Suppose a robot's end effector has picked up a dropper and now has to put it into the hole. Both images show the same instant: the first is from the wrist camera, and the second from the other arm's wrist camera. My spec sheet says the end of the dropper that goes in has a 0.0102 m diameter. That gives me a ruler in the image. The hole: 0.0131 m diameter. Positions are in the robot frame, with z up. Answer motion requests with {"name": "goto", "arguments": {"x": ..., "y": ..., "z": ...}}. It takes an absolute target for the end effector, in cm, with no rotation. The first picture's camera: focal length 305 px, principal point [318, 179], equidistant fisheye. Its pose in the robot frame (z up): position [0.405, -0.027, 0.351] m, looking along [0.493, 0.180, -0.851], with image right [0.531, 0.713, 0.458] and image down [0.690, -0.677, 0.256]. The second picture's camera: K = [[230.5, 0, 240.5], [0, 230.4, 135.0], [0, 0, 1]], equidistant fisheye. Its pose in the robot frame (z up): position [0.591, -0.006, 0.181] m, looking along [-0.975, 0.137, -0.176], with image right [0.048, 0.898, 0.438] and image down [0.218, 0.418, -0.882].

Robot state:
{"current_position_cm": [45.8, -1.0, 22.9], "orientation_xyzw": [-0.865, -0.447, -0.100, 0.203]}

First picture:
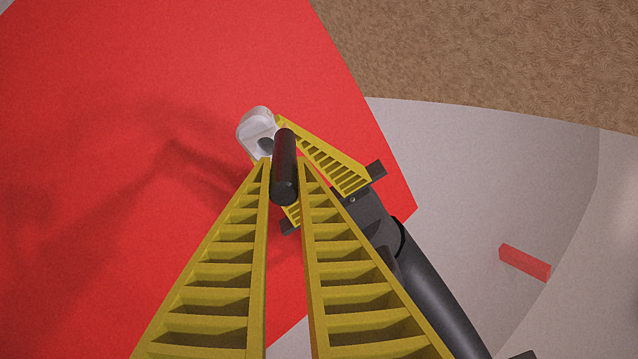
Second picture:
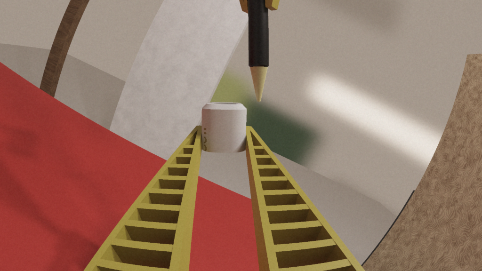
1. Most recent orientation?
[-0.865, -0.447, -0.100, 0.203]

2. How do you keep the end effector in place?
{"name": "goto", "arguments": {"x": 45.8, "y": -1.0, "z": 22.9}}
